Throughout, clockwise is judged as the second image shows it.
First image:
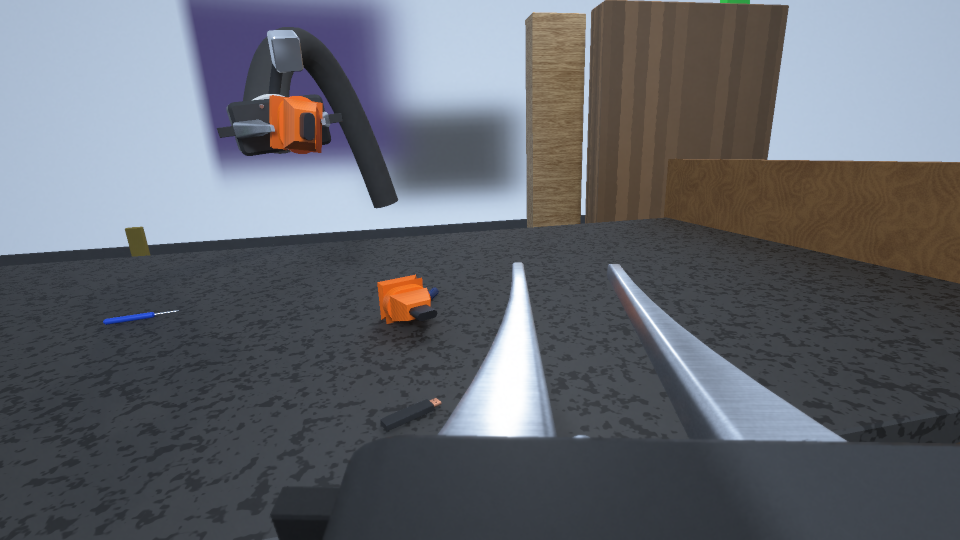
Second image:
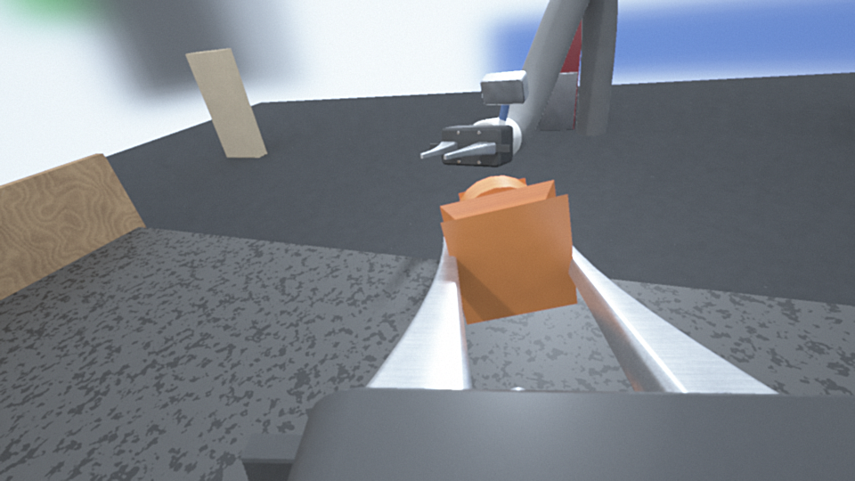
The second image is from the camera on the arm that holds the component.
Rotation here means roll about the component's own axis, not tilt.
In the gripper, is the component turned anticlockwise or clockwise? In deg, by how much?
14.8° anticlockwise
